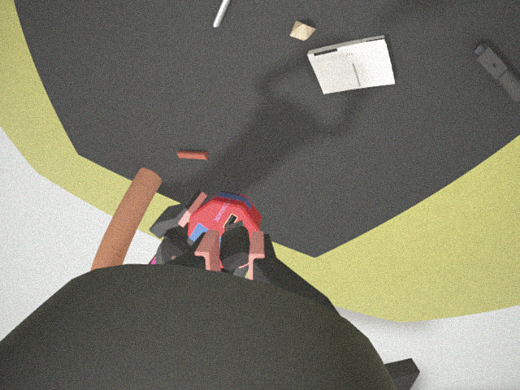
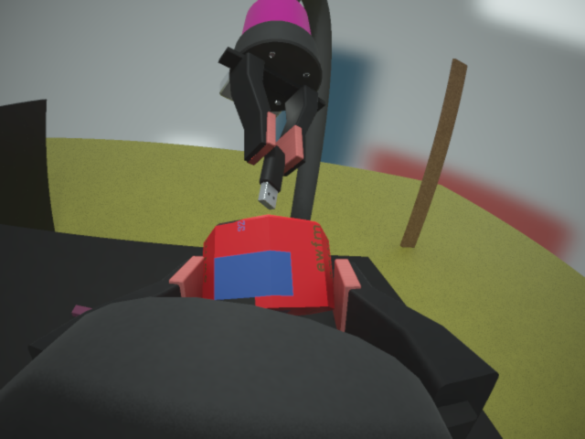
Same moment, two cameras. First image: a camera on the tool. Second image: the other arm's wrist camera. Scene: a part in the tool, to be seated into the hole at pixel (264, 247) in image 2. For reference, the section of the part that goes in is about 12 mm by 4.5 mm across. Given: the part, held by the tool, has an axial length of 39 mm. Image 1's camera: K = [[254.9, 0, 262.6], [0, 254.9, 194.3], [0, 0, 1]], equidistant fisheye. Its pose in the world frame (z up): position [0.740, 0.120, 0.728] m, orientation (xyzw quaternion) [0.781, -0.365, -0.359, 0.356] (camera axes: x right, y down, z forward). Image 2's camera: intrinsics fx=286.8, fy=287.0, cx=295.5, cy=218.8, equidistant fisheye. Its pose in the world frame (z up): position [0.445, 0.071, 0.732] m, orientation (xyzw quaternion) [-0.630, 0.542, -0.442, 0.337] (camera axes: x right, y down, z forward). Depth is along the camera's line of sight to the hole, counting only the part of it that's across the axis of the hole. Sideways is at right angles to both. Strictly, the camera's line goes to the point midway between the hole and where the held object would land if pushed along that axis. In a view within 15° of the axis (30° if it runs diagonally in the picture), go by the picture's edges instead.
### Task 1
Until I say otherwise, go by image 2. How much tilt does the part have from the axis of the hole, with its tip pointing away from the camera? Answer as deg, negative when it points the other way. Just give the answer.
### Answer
-1
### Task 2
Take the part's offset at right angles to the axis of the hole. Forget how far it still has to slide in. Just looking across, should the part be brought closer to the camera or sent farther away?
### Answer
closer
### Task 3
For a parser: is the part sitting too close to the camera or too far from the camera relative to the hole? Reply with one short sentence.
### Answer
It is too far from the camera.
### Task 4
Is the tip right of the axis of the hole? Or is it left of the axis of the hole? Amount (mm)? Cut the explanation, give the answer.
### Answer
1.9 mm right
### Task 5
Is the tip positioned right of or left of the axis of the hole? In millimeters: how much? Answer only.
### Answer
1.9 mm right
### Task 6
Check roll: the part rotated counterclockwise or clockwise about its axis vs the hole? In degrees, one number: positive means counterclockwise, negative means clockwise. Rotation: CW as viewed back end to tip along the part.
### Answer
-35
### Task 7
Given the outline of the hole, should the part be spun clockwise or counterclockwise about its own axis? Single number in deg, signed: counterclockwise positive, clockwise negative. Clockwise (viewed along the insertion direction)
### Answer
35
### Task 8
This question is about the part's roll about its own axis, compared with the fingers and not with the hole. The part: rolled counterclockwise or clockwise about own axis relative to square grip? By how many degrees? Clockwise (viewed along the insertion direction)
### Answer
23° counterclockwise
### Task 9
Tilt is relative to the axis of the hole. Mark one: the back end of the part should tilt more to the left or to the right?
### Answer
left
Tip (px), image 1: [234, 226]
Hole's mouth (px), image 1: [230, 222]
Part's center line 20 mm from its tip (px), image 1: [235, 241]
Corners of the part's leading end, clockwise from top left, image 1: [224, 226], [242, 219], [245, 225], [227, 232]
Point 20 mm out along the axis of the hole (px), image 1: [225, 232]
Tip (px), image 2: [266, 205]
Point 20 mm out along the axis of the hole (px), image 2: [263, 211]
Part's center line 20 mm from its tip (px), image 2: [271, 176]
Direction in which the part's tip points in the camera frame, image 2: [-0.12, 0.90, -0.41]
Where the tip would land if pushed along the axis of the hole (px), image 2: [268, 253]
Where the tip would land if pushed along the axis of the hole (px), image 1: [240, 212]
